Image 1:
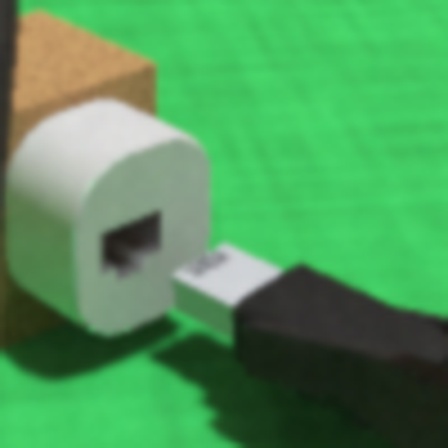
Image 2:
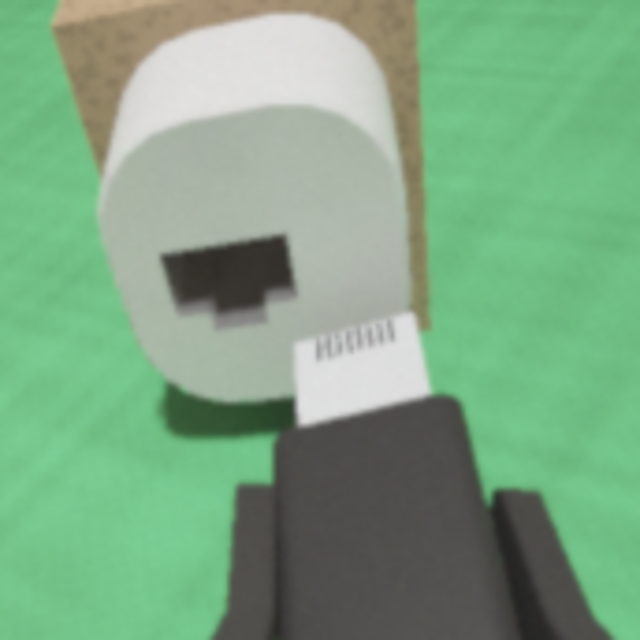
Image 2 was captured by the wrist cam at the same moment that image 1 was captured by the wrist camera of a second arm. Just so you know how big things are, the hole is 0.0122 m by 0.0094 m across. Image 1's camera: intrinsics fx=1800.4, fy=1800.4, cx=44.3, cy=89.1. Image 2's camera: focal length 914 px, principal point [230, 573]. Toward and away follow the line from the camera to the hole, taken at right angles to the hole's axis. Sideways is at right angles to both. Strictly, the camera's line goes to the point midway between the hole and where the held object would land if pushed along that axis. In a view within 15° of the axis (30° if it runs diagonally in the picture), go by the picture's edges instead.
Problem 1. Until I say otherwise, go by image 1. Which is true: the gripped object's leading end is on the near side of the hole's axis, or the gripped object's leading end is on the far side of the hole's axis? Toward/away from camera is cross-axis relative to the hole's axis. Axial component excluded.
Far side
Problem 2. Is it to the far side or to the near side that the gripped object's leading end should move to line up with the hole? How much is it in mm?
Near side, 14.4 mm
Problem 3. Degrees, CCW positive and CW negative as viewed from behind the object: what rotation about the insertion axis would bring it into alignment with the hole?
-7°
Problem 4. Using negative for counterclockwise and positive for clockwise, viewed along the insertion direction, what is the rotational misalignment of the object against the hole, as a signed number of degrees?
-7°
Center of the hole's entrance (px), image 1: [131, 241]
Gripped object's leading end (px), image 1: [199, 276]
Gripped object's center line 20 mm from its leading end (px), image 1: [293, 323]
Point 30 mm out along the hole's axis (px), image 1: [269, 321]
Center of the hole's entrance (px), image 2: [229, 277]
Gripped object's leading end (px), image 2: [360, 354]
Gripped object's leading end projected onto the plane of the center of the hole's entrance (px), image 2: [358, 334]
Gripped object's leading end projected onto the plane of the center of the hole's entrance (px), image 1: [185, 268]
